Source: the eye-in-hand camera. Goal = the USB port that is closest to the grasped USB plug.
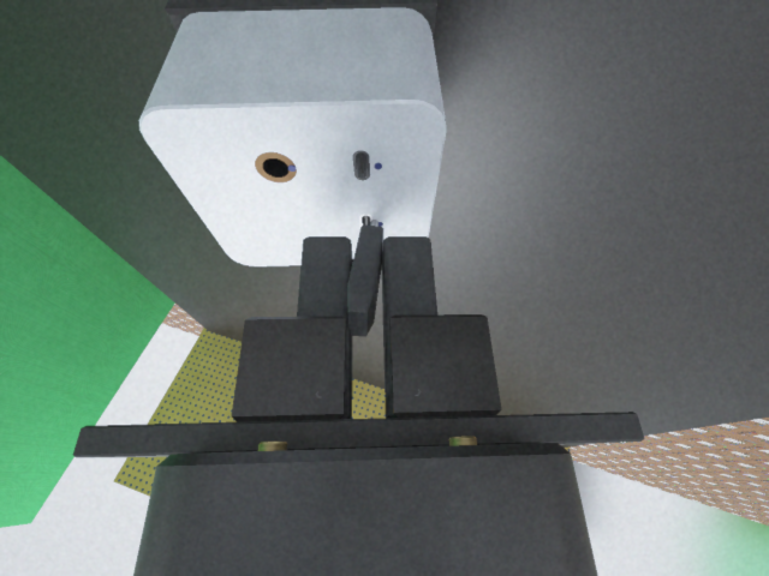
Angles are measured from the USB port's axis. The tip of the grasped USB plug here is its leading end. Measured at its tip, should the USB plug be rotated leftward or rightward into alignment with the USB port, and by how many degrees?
Leftward, 7°

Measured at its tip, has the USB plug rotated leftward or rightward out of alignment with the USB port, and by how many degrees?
Rightward, 7°

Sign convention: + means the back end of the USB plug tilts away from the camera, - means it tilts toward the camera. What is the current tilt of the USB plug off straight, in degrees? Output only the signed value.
-18

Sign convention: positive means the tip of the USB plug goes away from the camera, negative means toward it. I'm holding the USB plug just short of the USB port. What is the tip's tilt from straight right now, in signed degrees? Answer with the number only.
18

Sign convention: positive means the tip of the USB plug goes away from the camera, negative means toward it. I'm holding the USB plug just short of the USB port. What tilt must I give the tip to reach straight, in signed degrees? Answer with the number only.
-18

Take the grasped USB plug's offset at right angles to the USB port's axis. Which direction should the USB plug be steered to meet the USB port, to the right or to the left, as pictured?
It should be steered to the left.

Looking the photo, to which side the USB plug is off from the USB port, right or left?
Right

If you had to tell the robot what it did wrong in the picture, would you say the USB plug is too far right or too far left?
I'd say it's too far right.

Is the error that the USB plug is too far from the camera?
Yes

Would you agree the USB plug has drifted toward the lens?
No

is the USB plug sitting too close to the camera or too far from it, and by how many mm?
too far from the camera, 1.3 mm
